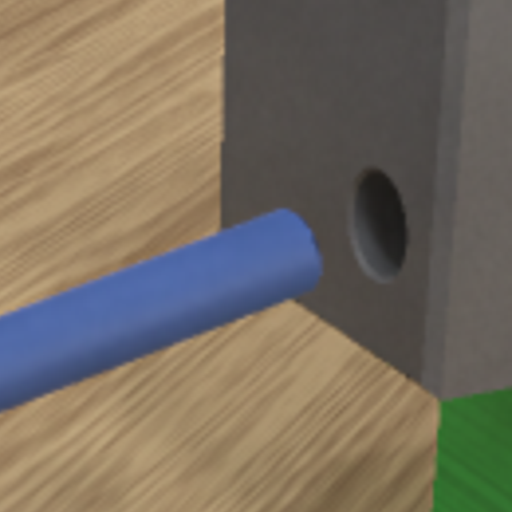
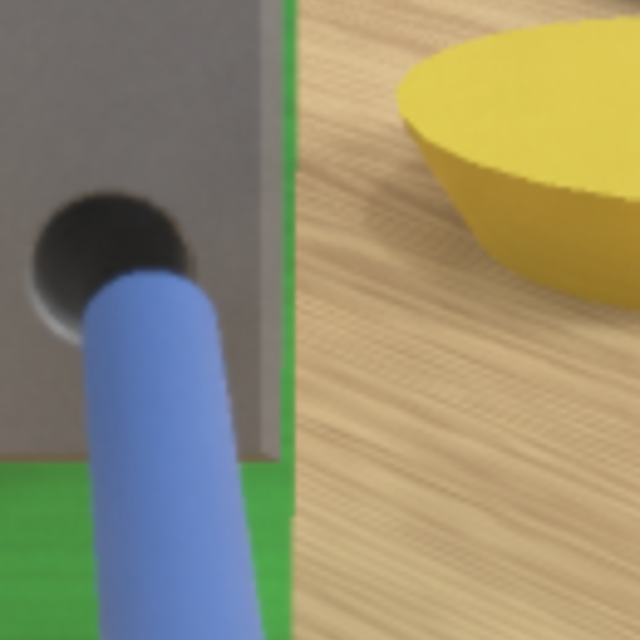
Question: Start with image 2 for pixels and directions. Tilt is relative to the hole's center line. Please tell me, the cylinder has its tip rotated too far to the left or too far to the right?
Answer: Too far to the left.

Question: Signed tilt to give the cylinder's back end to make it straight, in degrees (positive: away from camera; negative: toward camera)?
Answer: -9°

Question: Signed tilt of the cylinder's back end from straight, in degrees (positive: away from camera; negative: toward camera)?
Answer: +9°

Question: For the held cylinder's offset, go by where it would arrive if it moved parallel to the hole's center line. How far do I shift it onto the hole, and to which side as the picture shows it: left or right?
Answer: 3.0 mm to the left

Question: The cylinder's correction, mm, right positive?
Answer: -3.0 mm
